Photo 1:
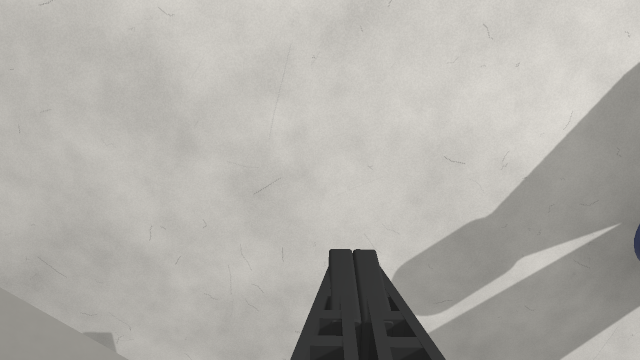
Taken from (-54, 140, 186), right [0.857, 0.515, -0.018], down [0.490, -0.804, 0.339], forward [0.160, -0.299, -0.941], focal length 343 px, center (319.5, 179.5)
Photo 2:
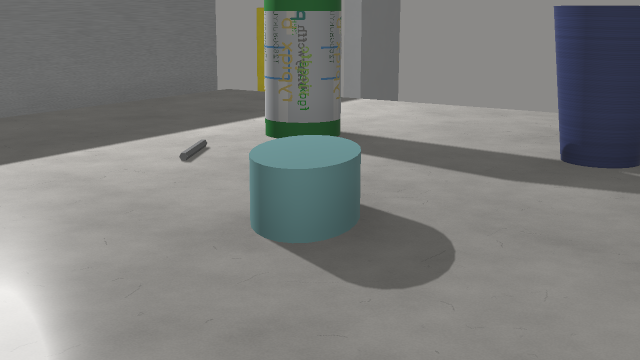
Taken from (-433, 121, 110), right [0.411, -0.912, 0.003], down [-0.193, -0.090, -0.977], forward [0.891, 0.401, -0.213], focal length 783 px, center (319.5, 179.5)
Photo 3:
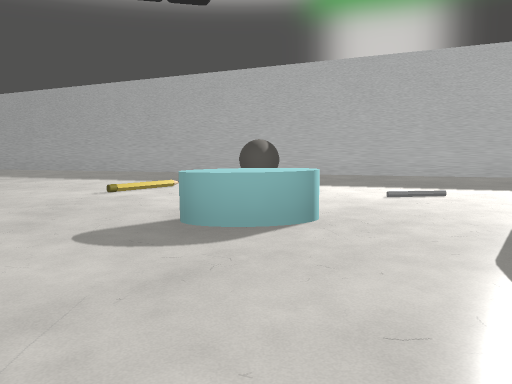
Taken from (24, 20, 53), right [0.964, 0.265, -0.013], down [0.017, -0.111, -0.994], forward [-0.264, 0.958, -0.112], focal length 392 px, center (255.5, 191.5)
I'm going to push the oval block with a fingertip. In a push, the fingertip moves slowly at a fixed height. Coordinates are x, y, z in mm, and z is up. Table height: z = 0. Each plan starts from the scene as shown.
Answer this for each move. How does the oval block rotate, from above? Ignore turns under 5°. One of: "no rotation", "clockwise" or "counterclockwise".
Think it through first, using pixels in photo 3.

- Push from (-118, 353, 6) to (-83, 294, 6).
Center of mass: (249, 194)
Path: (203, 199) to (216, 210)
Looking along the push, its line passes 24 mm right of the center of mass.
Pushing on the right turns it counterclockwise.
Answer: counterclockwise

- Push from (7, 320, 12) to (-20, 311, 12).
Center of mass: (249, 194)
Path: (340, 201) to (302, 202)
The line of the push goes through the center of mass.
That leaves almost no lever to turn it.
Answer: no rotation

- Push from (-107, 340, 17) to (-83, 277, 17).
Center of mass: (249, 194)
Path: (208, 189) to (207, 199)
Looking along the push, its line passes 31 mm right of the center of mass.
Pushing on the right turns it counterclockwise.
Answer: counterclockwise
